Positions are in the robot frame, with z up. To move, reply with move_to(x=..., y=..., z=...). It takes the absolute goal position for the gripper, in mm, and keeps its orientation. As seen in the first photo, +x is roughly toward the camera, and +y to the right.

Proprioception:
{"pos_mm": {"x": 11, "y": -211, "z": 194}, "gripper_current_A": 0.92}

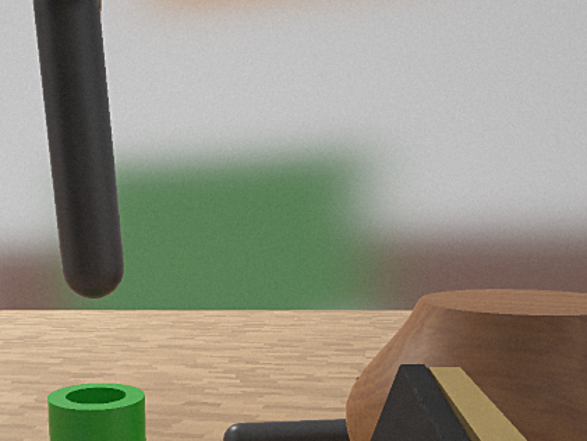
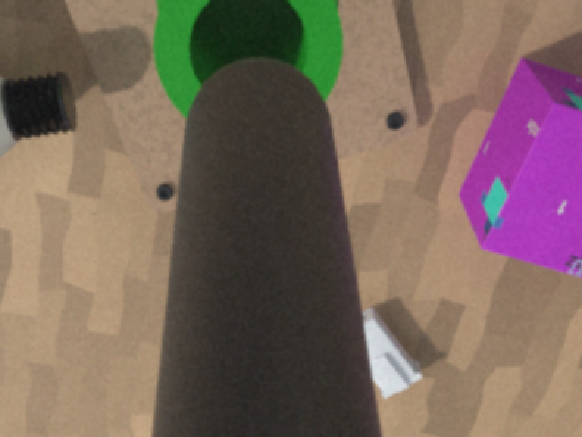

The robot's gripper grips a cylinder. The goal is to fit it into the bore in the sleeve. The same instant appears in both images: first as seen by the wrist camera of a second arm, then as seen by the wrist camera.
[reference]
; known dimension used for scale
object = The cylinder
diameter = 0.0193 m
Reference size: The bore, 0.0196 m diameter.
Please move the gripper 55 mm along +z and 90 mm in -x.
move_to(x=-79, y=-211, z=249)
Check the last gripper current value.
0.92 A
